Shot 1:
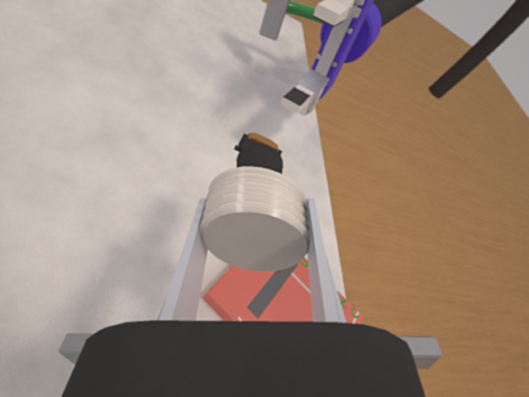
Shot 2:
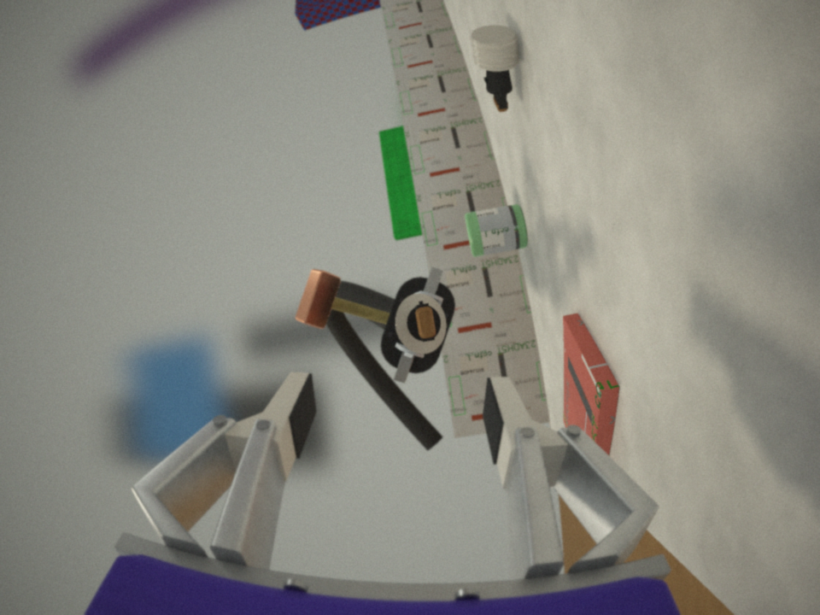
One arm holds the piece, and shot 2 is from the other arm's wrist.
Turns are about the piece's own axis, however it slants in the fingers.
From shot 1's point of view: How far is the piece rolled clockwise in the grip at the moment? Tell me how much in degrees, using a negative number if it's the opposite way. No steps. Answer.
+29
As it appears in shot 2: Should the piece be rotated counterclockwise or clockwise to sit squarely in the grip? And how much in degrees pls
Clockwise, 29 degrees
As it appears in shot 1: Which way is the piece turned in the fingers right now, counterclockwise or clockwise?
Clockwise
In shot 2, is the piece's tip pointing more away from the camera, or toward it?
Toward
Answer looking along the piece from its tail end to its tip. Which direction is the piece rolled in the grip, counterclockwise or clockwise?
Clockwise
